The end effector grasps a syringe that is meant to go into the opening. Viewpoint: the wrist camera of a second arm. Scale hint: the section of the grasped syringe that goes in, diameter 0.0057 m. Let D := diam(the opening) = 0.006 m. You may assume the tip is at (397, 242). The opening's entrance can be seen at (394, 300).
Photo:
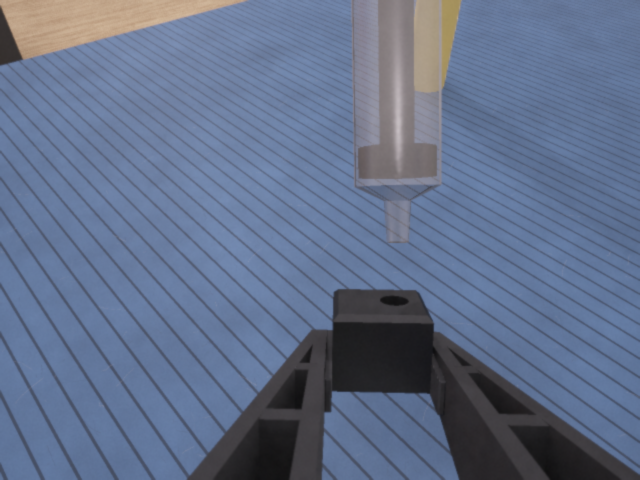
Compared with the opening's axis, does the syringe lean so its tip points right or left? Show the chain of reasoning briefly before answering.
Tip at (397, 242)
30 mm back along its center line: (396, 96)
If it were straight, that would be at (403, 92)
The difference has a component of 7.4 px left
At about 5.07 px/mm, that's 7.4 / 5.07 = 1.5 mm
Its rear end leans asin(1.5 / 30) = 3° that way, so its tip points right
Answer: Right
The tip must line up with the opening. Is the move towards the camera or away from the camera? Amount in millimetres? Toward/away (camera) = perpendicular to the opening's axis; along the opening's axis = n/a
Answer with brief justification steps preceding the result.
Tip at (397, 242), opening at (394, 300)
Gap along the axis ≈ 11.7 mm
Pushed straight in, it lands at (395, 294)
Its miss has a component of 5.7 px away from the camera
Scale that way ≈ 1.62 px/mm
Offset = 5.7 / 1.62 = 3.5 mm
Answer: 3.5 mm towards
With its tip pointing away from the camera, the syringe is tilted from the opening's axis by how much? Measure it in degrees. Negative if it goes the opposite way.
-9
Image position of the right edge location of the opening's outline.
(408, 301)
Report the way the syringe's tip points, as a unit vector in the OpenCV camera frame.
[0.02, 1.00, 0.08]
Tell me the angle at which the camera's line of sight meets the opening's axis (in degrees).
70
